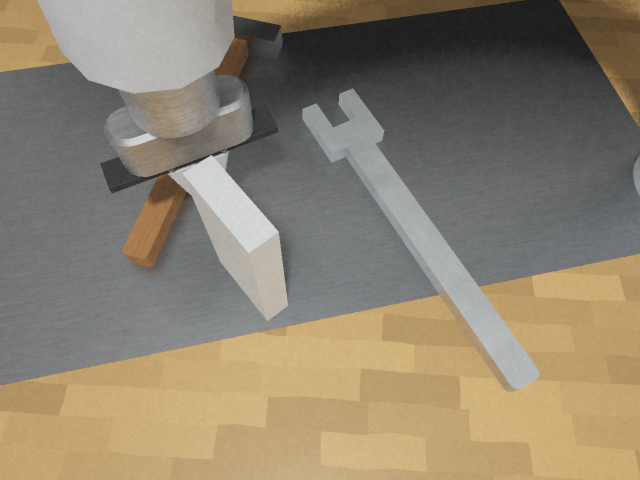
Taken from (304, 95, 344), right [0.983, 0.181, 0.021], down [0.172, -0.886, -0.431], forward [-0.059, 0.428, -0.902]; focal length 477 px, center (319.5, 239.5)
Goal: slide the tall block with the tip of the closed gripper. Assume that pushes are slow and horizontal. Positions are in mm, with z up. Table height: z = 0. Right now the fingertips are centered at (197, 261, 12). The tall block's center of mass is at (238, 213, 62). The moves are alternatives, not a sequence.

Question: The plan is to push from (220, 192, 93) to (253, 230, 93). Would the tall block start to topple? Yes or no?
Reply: Yes

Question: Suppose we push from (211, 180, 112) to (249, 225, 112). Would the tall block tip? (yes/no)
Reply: yes
